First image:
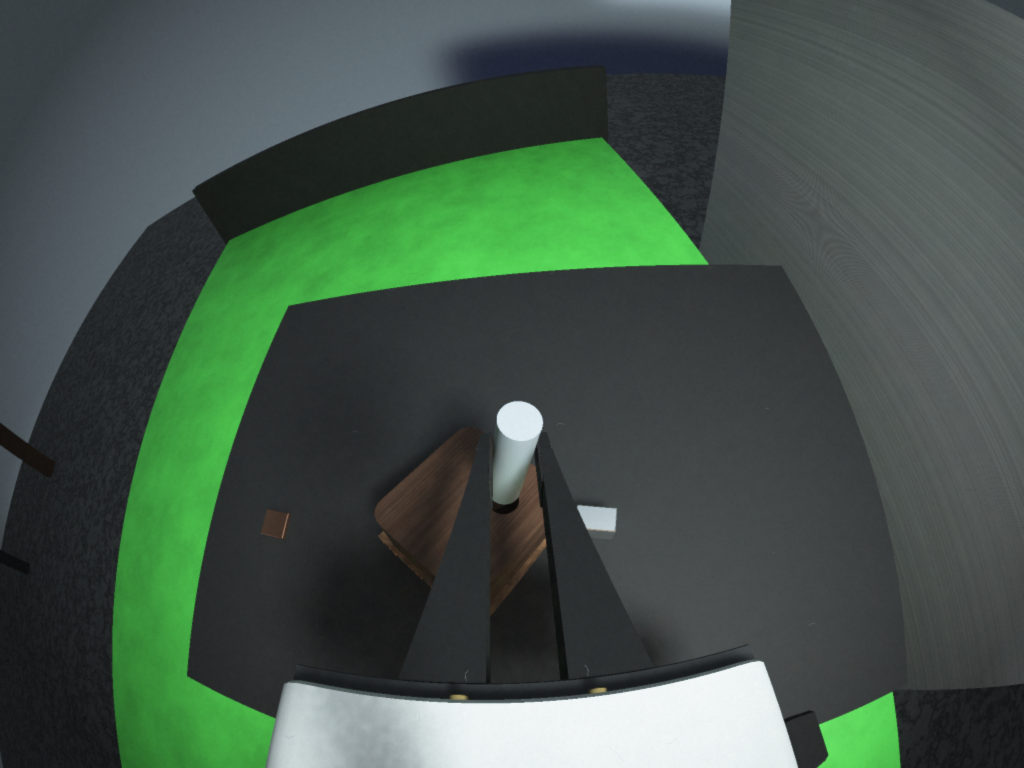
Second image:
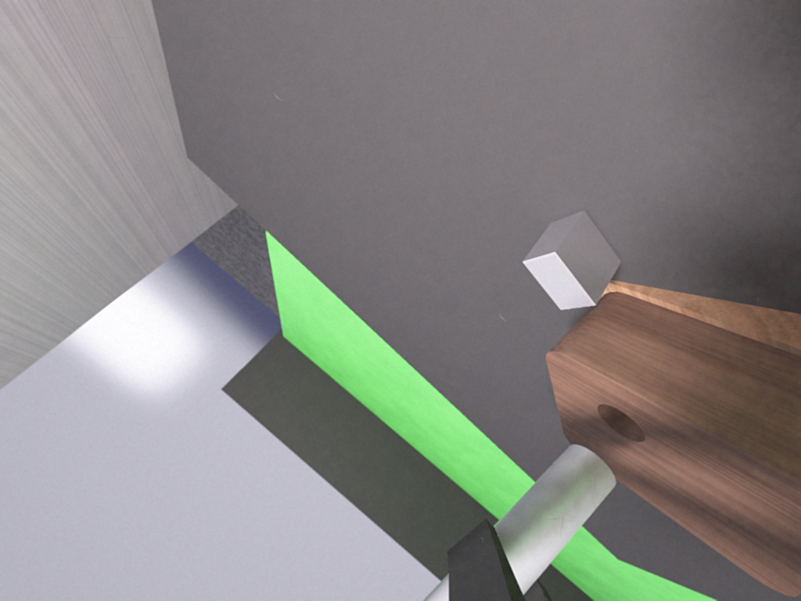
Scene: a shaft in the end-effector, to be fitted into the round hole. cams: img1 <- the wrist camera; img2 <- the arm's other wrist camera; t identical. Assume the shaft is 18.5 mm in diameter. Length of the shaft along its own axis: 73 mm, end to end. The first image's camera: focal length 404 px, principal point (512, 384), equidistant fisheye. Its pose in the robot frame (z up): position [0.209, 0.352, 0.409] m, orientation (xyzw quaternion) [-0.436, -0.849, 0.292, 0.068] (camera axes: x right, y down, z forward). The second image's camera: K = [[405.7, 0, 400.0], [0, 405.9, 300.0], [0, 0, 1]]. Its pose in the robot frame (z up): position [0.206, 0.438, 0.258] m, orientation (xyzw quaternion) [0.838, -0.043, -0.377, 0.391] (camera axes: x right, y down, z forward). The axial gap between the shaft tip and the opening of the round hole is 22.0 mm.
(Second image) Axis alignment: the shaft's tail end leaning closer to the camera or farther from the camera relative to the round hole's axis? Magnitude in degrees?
9.2° closer
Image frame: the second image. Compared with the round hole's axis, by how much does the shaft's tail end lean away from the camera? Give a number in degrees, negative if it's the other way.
-9.2
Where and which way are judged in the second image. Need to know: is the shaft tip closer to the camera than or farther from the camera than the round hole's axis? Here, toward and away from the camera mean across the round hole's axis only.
Closer
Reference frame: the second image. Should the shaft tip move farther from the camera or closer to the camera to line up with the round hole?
Farther
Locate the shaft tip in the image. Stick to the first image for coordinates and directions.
(503, 488)
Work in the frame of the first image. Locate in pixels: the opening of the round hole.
(503, 500)
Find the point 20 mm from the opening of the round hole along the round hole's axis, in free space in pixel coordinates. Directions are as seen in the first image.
(502, 484)
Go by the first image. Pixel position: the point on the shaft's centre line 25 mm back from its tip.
(508, 470)
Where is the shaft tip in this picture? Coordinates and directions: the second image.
(591, 466)
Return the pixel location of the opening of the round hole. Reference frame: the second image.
(620, 423)
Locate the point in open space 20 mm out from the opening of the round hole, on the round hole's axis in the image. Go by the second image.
(588, 460)
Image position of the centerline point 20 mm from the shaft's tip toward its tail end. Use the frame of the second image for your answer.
(556, 504)
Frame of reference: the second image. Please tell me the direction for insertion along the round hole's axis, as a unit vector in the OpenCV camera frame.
[0.74, -0.63, 0.26]
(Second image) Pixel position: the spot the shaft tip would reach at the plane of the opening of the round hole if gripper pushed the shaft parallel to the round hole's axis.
(626, 423)
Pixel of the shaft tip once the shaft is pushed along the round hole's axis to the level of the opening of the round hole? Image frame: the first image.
(504, 506)
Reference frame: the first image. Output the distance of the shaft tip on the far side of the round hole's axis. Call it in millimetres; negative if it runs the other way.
-4.0
